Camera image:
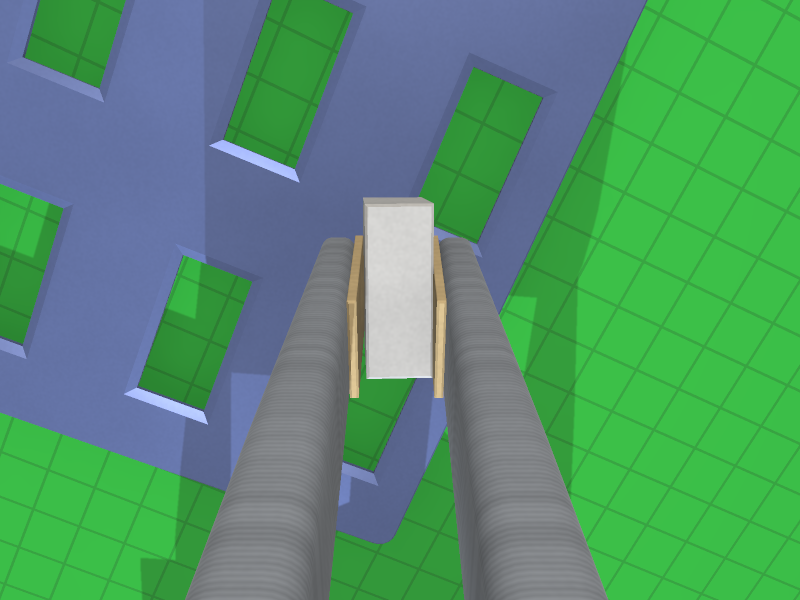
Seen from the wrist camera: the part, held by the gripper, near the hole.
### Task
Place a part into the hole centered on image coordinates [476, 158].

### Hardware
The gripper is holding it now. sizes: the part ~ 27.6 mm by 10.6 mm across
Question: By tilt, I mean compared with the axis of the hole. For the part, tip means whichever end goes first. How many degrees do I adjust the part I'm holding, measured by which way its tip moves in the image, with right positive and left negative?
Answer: 2.0°
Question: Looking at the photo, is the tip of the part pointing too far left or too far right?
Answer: It's pointing too far left.
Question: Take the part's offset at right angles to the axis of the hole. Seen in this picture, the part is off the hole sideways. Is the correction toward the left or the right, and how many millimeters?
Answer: Toward the right, 17.4 mm
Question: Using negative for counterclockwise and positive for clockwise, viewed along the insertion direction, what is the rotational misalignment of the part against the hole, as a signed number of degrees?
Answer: -22.7°
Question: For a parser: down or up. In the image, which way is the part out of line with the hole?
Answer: down
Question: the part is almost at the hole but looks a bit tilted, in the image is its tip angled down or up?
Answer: its tip is angled down.
